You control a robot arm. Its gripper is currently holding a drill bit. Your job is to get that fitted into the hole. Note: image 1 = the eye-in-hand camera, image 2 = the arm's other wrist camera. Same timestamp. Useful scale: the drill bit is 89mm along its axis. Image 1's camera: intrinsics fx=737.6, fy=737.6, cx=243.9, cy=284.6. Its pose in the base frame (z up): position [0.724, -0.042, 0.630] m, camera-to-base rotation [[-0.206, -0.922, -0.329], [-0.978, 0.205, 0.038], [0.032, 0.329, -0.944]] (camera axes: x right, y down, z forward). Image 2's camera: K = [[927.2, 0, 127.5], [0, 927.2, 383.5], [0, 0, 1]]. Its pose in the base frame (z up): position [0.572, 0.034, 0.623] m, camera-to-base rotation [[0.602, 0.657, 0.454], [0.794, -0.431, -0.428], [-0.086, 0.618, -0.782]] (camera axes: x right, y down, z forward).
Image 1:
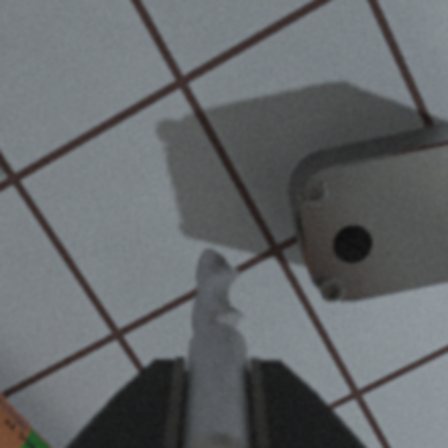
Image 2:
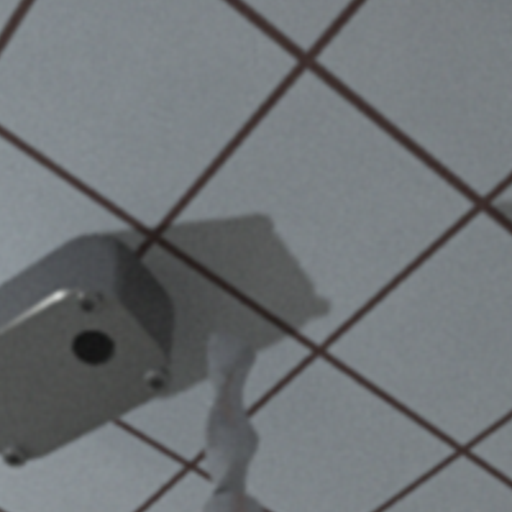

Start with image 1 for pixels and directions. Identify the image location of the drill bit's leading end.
(218,265)
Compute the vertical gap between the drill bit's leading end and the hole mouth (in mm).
17.3
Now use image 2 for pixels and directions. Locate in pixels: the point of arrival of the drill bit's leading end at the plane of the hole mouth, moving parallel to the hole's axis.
(231,301)
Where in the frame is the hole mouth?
(93,347)
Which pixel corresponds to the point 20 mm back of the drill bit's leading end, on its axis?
(231,403)
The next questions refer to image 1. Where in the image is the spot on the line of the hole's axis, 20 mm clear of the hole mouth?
(366,267)
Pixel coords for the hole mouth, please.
(352,244)
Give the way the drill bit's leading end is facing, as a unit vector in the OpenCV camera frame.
[-0.03, -0.33, 0.94]
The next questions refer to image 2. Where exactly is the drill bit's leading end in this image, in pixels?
(231,345)
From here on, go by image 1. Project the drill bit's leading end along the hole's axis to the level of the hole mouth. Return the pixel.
(218,245)
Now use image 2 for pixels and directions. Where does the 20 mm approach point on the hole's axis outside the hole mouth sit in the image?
(83,399)
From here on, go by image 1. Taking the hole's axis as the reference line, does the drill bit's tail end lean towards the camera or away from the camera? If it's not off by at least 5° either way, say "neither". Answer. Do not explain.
neither
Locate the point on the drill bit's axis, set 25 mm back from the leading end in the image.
(218,301)
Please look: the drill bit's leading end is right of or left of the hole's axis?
left
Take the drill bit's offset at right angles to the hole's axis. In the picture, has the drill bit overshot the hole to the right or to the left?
It has overshot to the left.
